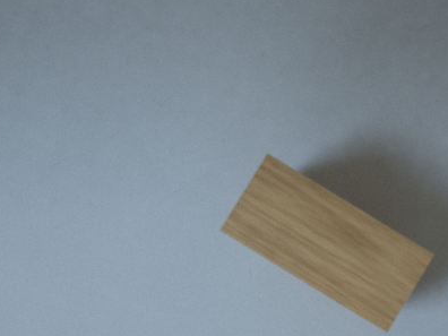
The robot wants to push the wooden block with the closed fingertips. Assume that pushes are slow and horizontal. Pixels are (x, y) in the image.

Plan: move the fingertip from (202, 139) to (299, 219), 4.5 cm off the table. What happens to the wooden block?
It slides along with almost no turn.
